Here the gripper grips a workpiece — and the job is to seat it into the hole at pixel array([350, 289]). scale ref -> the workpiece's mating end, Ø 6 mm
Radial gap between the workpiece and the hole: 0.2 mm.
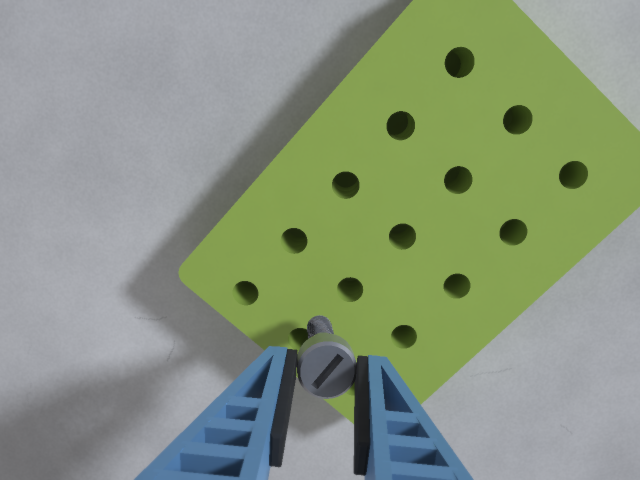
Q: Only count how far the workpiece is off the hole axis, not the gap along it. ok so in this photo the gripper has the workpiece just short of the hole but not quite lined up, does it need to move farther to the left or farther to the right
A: farther to the right
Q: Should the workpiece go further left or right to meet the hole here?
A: right
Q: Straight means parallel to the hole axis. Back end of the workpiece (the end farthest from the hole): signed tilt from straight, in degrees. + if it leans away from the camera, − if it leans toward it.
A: -7°
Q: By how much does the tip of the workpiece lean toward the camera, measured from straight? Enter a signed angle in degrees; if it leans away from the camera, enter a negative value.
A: -7°
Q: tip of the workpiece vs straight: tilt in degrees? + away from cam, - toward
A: +7°
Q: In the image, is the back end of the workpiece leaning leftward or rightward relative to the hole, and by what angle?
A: Rightward, 6°
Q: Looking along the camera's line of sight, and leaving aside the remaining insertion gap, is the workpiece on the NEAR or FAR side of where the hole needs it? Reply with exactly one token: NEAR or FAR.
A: FAR
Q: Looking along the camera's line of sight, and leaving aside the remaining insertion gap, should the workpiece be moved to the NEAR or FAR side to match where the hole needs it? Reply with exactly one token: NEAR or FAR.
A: NEAR
